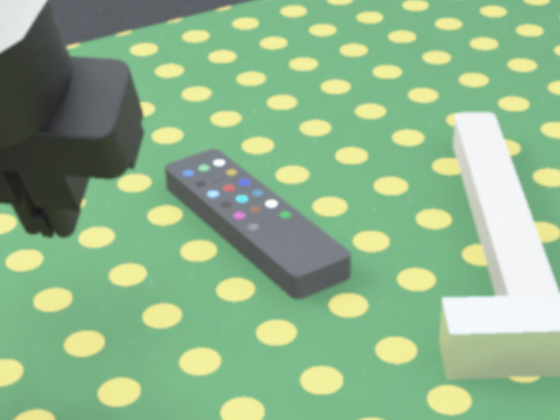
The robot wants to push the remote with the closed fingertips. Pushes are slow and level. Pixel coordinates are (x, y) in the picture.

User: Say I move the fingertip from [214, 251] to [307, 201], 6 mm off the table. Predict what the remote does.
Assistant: It slides, and turns counterclockwise by about 45° (seen from above).
